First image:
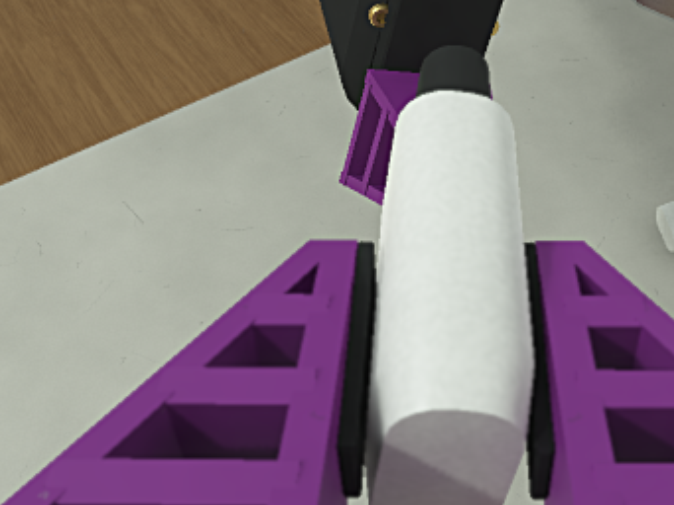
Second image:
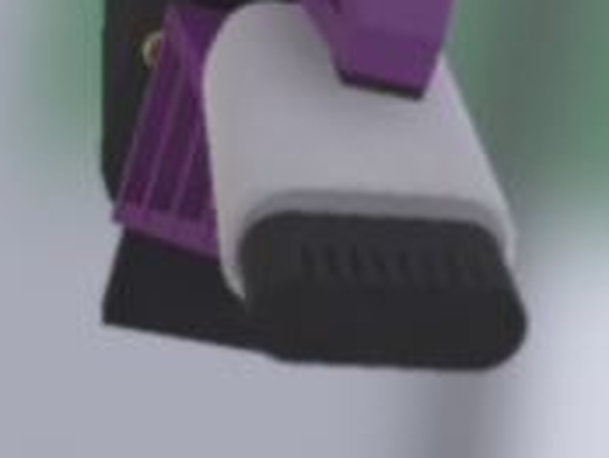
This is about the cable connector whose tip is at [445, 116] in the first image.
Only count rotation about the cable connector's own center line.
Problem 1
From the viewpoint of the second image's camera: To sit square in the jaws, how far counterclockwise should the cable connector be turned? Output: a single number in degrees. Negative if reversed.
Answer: -9

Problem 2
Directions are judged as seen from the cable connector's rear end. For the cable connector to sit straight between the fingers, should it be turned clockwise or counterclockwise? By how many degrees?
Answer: counterclockwise, 9 degrees

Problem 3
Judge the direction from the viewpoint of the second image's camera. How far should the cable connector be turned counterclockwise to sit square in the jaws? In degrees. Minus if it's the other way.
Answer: -9

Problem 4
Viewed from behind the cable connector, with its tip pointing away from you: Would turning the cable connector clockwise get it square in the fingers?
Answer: no
